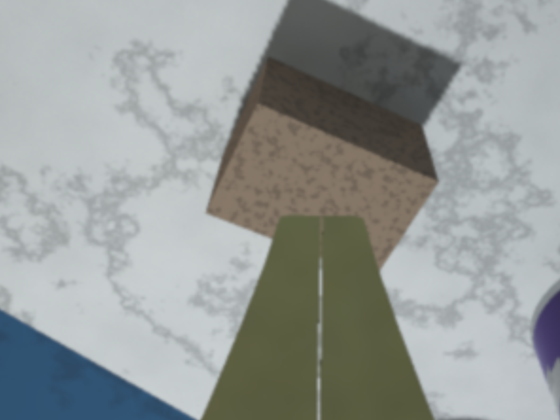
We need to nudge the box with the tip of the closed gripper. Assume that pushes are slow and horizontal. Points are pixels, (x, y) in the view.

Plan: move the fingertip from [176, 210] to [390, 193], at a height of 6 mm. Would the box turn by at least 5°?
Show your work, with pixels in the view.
In the view, it goes mostly right.
The center of mass is at [321, 166]. Projected to the push's height, it's at [321, 148].
The push's line passes below the center of mass.
Pushing right, below the center of mass, turns it counterclockwise.
Answer: Yes
